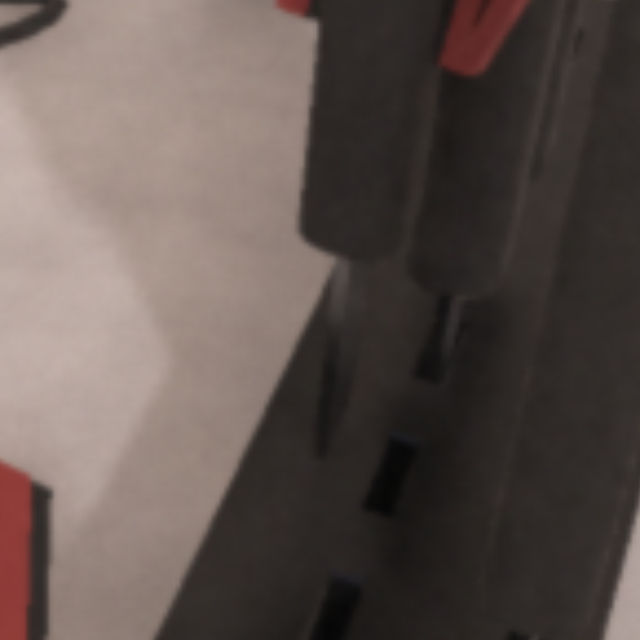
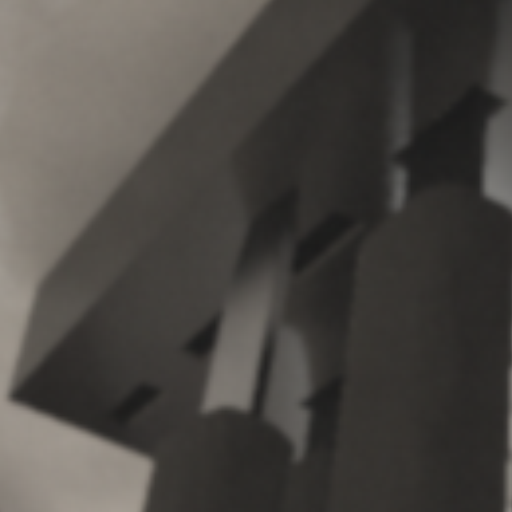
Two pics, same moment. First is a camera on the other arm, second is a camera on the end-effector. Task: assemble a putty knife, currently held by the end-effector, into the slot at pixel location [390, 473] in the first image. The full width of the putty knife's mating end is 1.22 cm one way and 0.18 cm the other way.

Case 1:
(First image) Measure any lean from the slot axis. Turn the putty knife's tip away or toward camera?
toward
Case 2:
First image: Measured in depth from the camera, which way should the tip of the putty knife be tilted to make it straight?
Toward the camera
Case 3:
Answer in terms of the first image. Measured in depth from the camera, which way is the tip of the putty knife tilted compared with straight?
Away from the camera
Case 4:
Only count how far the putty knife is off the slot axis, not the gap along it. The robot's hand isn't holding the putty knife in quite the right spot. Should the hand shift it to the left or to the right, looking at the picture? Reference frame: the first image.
It should shift it to the right.
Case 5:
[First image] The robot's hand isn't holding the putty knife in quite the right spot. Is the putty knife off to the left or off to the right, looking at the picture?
It's off to the left.
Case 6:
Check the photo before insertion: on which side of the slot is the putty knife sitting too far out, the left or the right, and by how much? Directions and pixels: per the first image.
The left, 8 mm
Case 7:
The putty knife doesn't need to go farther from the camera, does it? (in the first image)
No, it doesn't.
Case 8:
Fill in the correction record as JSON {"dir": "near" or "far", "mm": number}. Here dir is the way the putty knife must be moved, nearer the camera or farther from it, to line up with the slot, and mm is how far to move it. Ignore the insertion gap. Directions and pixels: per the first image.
{"dir": "near", "mm": 5}
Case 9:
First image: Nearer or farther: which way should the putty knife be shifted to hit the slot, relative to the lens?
Nearer
